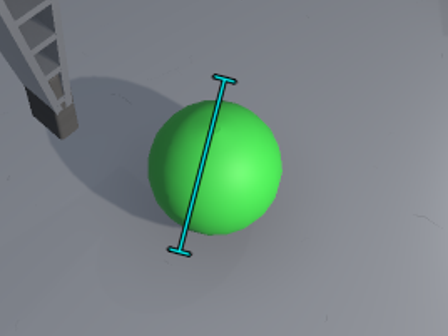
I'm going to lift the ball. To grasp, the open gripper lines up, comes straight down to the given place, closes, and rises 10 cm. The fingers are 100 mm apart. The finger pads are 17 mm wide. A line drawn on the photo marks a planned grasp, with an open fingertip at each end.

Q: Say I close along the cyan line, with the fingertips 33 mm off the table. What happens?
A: It's held firmly, and lifts cleanly.
